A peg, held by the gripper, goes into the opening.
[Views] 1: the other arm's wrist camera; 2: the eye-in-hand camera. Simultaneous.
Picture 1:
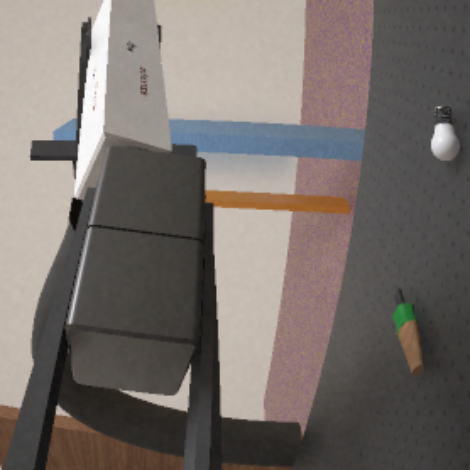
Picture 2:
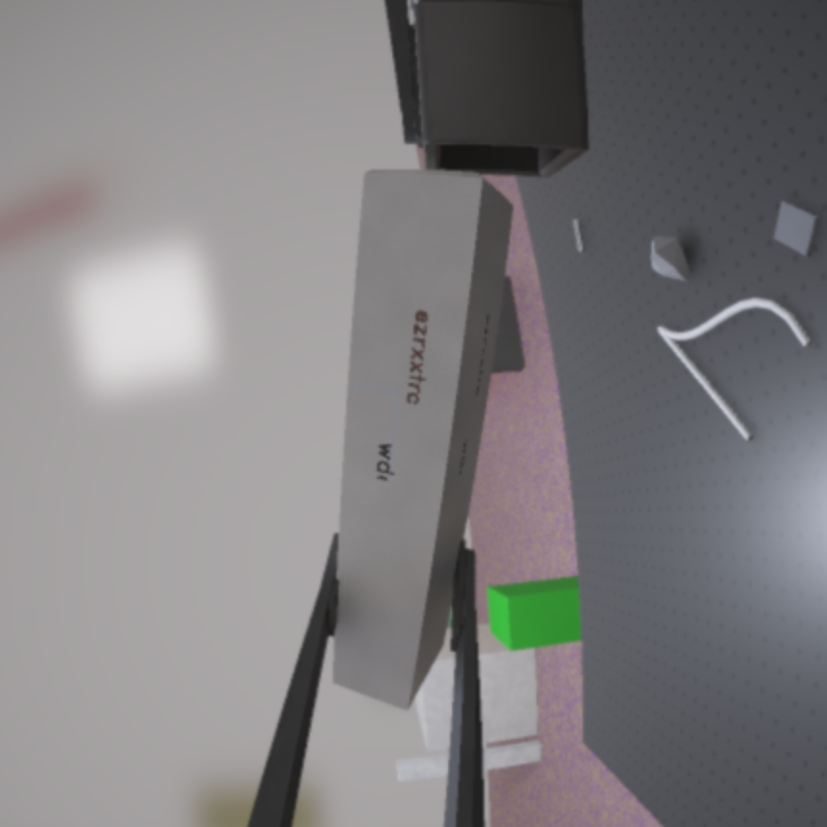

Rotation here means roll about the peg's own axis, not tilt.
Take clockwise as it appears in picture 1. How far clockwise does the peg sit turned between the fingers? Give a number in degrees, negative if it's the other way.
18
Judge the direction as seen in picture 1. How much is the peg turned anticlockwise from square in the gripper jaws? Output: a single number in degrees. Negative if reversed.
-18
